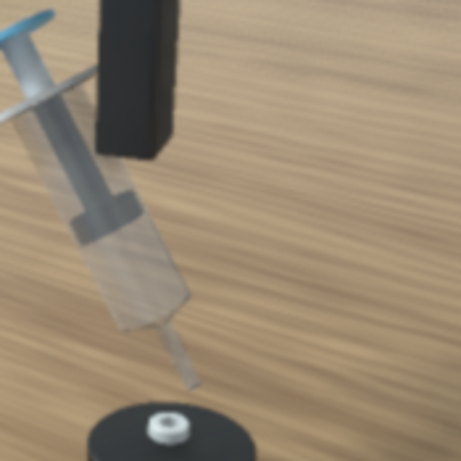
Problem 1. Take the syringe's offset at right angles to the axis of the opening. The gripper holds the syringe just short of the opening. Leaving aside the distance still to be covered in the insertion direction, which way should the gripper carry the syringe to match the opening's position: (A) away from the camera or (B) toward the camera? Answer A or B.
B
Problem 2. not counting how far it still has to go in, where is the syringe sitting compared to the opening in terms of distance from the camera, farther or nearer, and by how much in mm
farther, 5.7 mm
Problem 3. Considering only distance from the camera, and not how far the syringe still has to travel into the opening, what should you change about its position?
Move it closer to the camera
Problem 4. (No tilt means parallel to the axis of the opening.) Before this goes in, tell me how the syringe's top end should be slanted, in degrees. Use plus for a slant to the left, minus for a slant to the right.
-31°
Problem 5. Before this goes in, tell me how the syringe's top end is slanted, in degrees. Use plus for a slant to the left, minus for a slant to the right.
+31°
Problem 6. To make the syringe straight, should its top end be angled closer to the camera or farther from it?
It should be angled closer to the camera.
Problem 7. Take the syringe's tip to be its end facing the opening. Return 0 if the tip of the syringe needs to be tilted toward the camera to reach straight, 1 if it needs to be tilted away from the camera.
1
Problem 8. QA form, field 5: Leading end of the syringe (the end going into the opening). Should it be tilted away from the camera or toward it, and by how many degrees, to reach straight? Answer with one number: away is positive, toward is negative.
14°
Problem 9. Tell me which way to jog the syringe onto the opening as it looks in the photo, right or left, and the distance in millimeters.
Left, 5.1 millimeters
